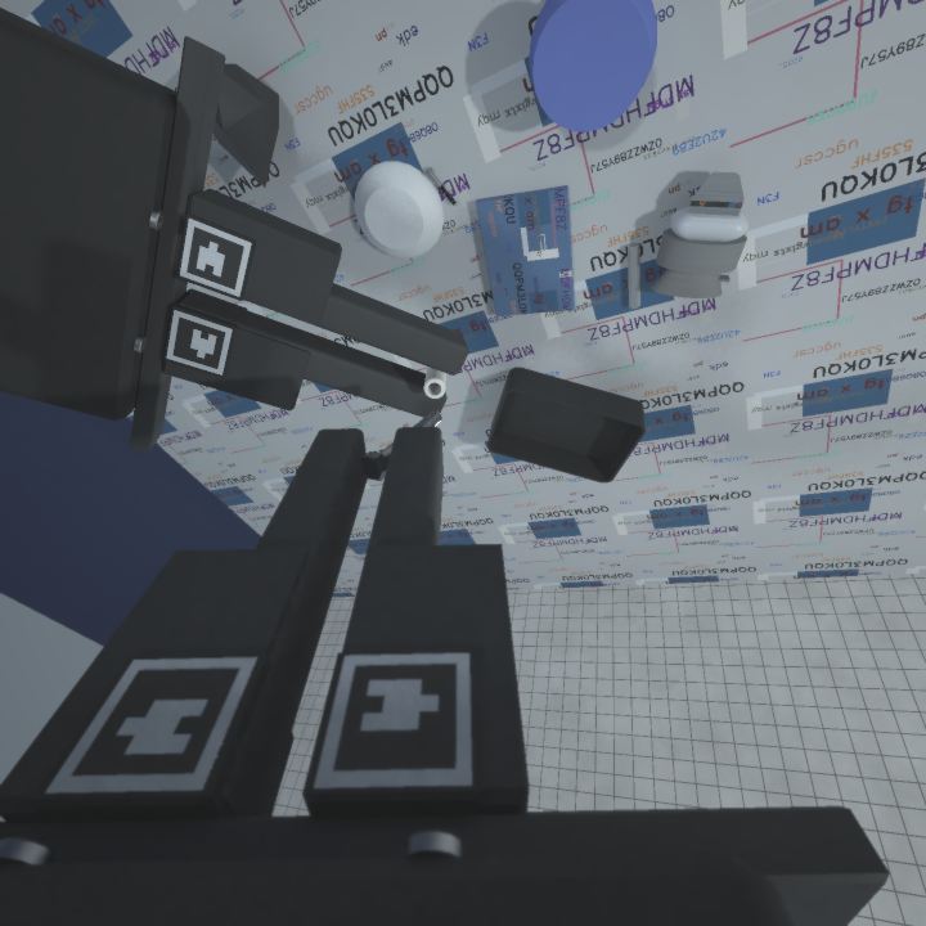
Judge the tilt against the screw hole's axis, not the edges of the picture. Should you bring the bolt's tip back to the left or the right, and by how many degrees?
The left, 27°
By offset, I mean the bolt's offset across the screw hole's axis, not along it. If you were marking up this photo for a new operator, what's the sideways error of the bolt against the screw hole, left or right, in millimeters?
Right, 1.5 mm
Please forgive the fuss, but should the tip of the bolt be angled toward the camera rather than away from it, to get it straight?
No
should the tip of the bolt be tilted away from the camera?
yes
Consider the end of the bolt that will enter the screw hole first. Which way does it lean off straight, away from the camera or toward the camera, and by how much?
Toward the camera, 5°
